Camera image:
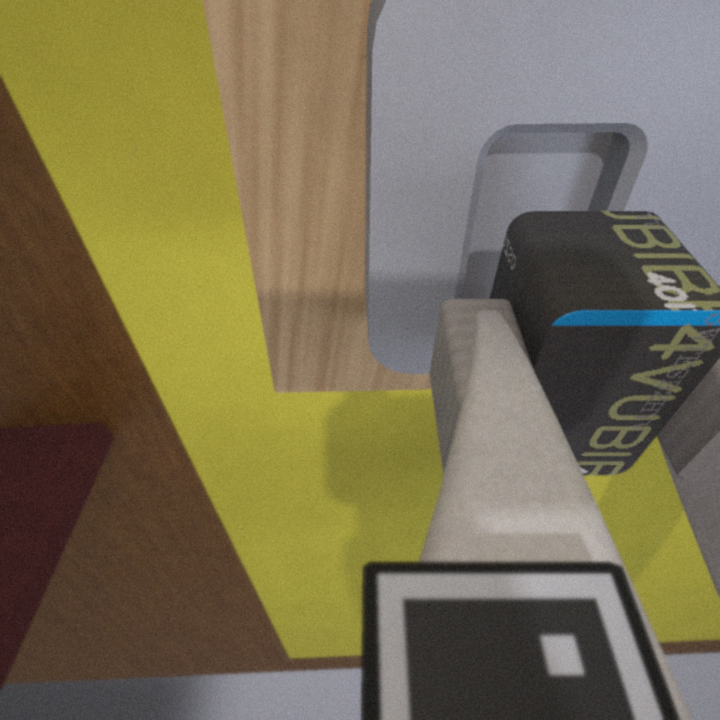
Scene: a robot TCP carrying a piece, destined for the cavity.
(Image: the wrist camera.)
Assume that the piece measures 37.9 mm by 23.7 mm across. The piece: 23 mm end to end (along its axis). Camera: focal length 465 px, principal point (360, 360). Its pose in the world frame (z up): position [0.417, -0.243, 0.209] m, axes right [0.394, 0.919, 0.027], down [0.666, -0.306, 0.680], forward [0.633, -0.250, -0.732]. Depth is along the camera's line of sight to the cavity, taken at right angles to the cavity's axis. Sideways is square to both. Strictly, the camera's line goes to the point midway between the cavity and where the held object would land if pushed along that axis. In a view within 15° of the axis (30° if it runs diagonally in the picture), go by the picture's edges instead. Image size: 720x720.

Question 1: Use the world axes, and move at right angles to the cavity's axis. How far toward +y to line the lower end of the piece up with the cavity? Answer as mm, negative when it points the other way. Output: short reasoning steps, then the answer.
Move to the right ≈ 3.4 mm, along [-0.25, 0.97, 0.00]
Move away from the viewer ≈ -4.5 mm, along [0.97, 0.25, 0.00]
y: 3.4 × 0.97 + -4.5 × 0.25 = 2.2 mm
So: 2.2
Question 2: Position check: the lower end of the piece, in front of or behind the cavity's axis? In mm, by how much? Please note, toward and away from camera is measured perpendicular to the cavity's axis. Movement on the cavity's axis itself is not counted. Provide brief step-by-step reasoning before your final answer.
Leading end at (552, 307), cavity at (537, 243)
Gap along the axis ≈ 13.1 mm
Pushed straight in, it lands at (530, 268)
Its miss has a component of 18.3 px away from the viewer
Scale that way ≈ 4.04 px/mm
Offset = 18.3 / 4.04 = 4.5 mm
So: Behind, 4.5 mm
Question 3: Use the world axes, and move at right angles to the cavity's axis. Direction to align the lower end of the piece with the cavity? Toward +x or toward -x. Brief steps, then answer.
Move to the right ≈ 3.4 mm, along [-0.25, 0.97, 0.00]
Move away from the viewer ≈ -4.5 mm, along [0.97, 0.25, 0.00]
x: 3.4 × -0.25 + -4.5 × 0.97 = -5.2 mm
So: -x
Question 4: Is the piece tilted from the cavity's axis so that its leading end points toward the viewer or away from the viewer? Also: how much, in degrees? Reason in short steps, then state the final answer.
Leading end at (552, 307)
20 mm back along its center line: (589, 391)
If it were straight, that would be at (596, 386)
The difference has a component of 2.6 px away from the viewer
At about 4.17 px/mm, that's 2.6 / 4.17 = 0.6 mm
Its rear end leans asin(0.6 / 20) = 2° that way, so its leading end points toward the viewer
So: Toward, 2°
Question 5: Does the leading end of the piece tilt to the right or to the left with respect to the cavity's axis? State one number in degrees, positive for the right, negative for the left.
3
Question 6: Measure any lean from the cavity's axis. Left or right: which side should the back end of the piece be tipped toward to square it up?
Right
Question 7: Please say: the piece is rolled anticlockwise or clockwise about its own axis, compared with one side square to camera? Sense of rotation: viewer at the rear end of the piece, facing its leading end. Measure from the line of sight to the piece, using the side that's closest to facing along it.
Clockwise
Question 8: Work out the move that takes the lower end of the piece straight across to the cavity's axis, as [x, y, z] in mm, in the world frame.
[-5.2, 2.1, 0.0]
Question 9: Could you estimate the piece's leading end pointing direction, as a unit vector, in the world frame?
[-0.04, 0.05, -1.00]
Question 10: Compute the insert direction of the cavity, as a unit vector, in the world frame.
[0.00, 0.00, -1.00]
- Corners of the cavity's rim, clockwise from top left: (493, 137), (642, 135), (570, 321), (459, 323)
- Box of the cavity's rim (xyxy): [459, 135, 642, 323]
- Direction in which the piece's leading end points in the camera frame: [0.00, -0.72, 0.69]
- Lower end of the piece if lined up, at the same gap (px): (560, 280)
